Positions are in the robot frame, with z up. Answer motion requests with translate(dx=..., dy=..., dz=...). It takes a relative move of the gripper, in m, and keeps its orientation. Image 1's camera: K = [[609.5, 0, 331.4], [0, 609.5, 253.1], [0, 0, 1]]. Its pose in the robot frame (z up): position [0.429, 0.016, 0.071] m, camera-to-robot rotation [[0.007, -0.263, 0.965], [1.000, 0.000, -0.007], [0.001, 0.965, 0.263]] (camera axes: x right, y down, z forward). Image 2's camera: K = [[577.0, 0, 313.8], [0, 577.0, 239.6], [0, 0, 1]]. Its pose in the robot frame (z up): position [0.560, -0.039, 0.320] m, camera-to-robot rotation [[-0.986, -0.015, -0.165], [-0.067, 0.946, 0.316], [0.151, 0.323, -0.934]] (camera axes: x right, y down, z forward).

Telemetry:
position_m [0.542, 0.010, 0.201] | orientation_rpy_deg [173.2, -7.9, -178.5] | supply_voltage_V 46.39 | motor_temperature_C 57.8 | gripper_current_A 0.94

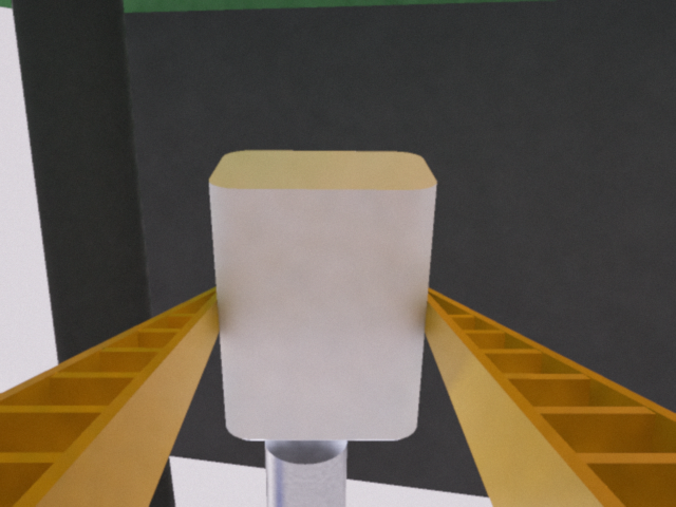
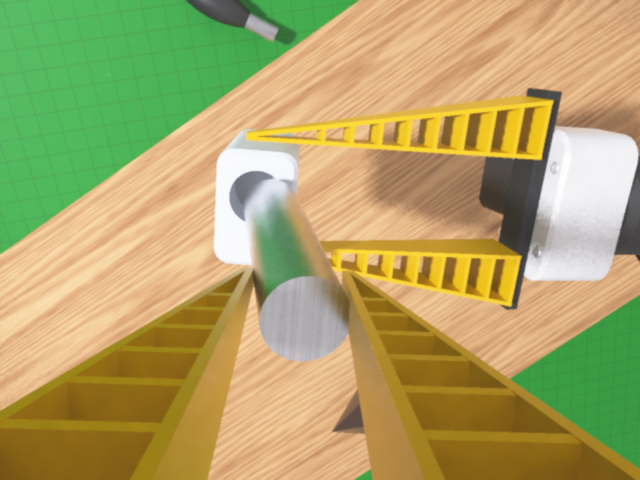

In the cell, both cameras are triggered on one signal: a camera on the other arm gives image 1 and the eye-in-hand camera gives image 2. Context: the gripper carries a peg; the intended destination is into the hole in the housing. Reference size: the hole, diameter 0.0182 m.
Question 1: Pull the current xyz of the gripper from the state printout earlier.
[0.542, 0.010, 0.201]

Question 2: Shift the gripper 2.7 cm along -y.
translate(dx=0.000, dy=-0.027, dz=0.000)

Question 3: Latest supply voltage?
46.39 V

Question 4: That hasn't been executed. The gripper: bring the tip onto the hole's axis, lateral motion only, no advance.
translate(dx=0.005, dy=-0.001, dz=-0.001)
